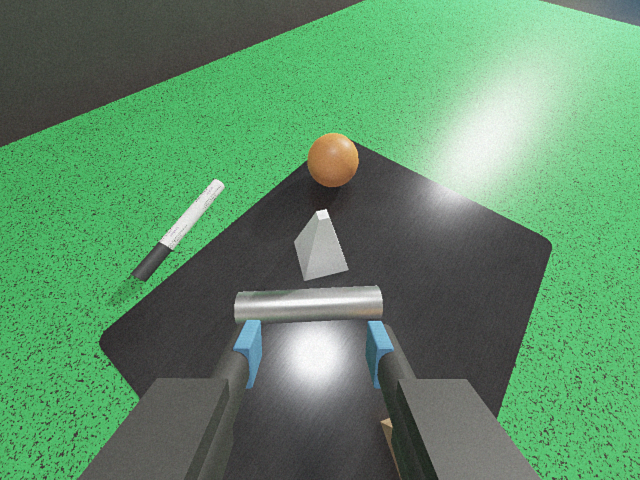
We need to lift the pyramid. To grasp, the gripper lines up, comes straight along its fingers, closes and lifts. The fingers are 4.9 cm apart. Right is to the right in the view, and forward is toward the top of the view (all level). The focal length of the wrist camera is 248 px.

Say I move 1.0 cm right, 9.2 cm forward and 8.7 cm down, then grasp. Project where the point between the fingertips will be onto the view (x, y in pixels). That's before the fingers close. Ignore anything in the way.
[325, 252]

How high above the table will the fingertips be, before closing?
3.7 cm

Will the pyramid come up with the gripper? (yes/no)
no

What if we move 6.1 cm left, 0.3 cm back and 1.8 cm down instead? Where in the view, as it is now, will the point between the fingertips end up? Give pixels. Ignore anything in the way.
[196, 350]

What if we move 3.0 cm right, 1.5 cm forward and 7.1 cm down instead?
[354, 333]

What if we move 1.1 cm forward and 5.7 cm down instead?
[314, 335]

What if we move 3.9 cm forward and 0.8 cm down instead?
[314, 268]

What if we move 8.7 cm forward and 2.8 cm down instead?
[315, 221]

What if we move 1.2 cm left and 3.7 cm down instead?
[293, 349]

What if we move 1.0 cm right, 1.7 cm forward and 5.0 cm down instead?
[329, 325]

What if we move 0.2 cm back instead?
[314, 343]
